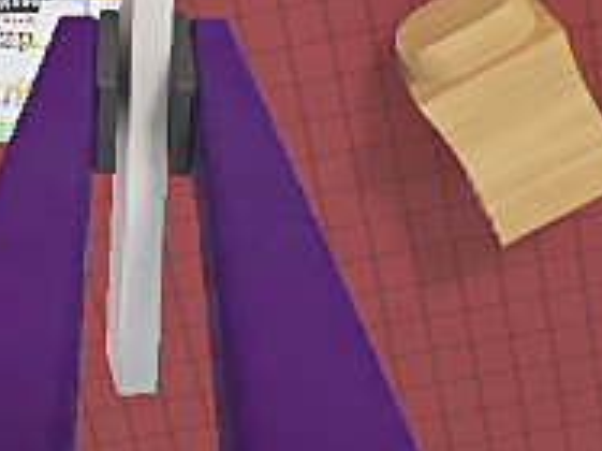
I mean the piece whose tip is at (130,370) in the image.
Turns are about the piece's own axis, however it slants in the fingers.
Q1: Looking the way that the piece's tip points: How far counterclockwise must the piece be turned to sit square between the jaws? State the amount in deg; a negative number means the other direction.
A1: -9
